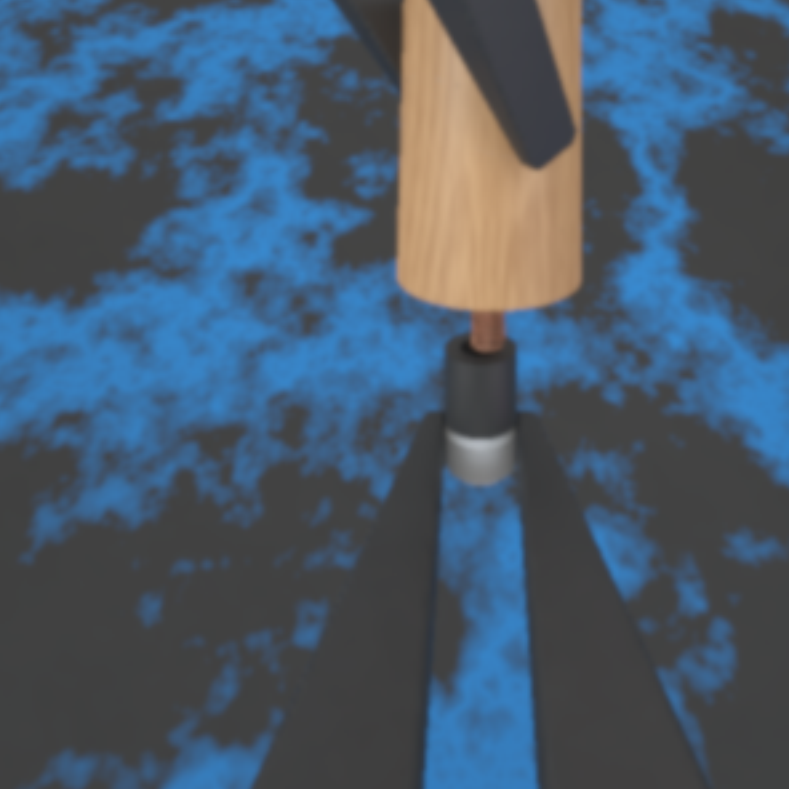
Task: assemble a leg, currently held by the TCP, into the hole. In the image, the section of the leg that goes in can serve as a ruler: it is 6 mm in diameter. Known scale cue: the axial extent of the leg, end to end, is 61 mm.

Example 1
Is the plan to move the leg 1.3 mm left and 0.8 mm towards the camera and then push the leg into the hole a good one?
Yes. It's already straight, so go ahead.
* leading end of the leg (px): (488, 343)
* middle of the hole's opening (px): (480, 346)
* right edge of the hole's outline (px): (501, 347)
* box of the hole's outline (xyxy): [459, 337, 501, 357]
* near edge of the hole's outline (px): (480, 357)
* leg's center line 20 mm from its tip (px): (489, 236)
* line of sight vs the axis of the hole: 63 degrees

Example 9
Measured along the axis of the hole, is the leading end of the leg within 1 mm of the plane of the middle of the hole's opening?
yes
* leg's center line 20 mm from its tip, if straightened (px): (488, 236)
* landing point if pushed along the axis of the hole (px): (488, 344)
